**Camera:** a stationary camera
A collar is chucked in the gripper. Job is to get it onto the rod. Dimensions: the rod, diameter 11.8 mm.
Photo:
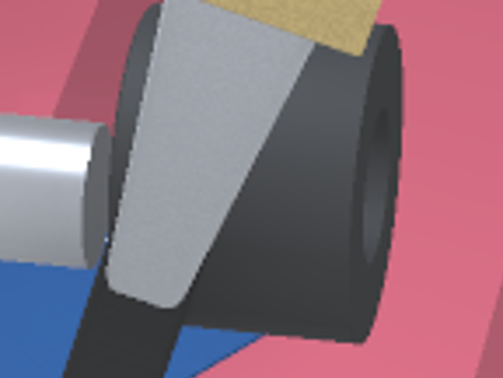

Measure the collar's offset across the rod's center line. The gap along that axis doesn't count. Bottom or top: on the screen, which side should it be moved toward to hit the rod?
bottom
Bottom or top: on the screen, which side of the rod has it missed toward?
top
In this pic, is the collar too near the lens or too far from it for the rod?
Too far
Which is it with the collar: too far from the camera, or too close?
Too far from the camera, 3.6 mm.
